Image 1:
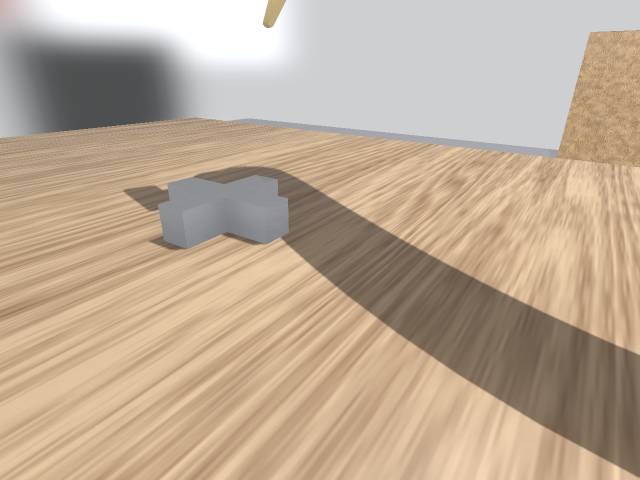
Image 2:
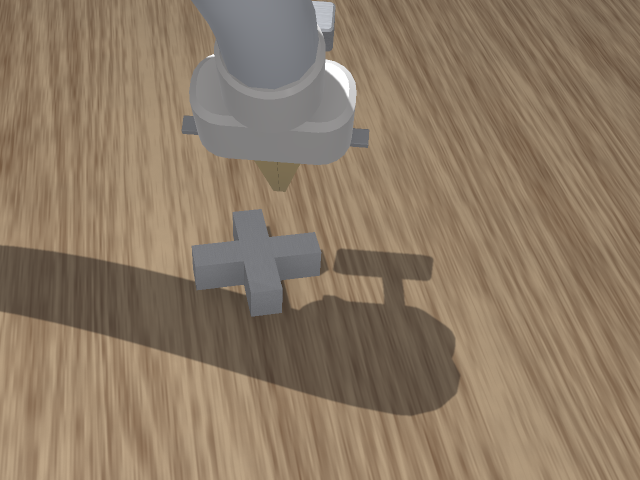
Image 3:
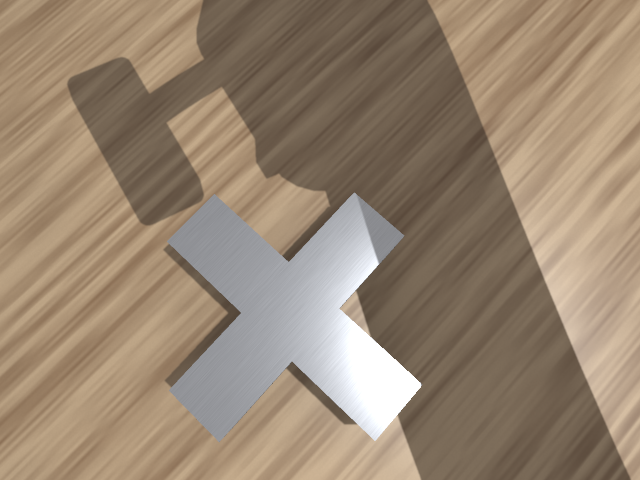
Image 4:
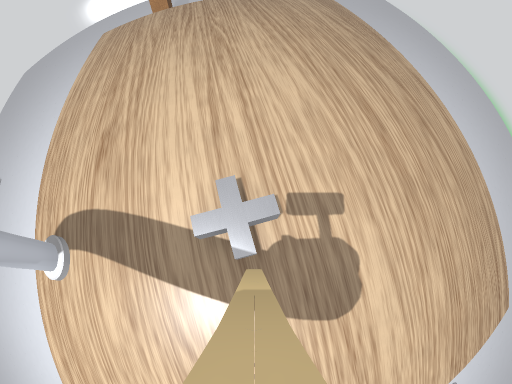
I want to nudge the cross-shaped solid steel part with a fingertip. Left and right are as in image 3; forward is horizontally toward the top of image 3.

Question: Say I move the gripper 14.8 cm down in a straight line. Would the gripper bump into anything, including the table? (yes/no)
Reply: no
